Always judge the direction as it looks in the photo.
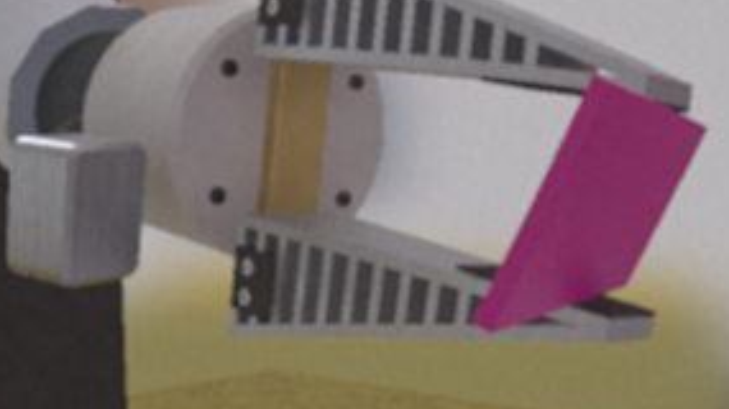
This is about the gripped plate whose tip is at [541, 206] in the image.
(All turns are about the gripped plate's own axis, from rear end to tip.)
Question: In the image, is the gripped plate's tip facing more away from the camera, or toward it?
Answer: toward
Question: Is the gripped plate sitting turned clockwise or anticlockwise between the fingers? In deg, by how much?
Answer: 17.9° clockwise
